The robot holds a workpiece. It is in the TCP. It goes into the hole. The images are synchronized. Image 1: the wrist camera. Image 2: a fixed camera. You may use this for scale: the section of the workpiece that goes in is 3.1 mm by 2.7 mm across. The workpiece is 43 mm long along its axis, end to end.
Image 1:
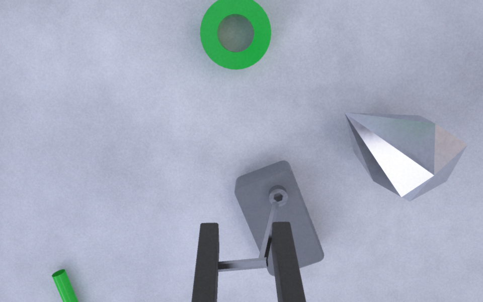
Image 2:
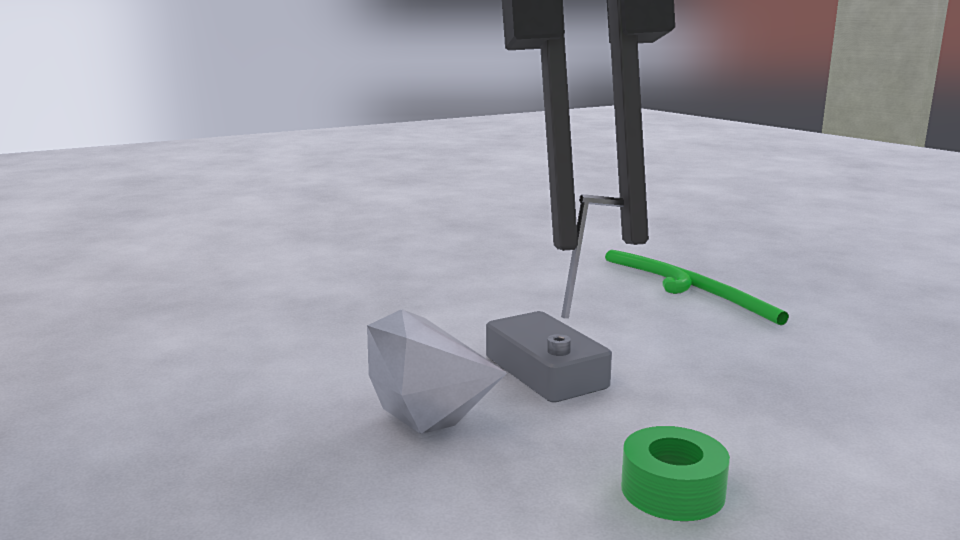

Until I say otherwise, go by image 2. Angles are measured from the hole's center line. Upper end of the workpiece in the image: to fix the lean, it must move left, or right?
left

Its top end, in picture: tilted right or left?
right

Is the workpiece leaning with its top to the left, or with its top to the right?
Top to the right

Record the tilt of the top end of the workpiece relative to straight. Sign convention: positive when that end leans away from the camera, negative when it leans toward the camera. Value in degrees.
5°

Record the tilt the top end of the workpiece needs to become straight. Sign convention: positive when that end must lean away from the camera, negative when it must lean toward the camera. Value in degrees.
-5°

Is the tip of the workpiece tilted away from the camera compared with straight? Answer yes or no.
no

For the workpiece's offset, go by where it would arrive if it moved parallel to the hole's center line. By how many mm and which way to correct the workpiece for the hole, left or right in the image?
1.8 mm left

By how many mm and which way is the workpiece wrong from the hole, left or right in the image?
1.8 mm right

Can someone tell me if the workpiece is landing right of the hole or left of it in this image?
It's landing right of it.
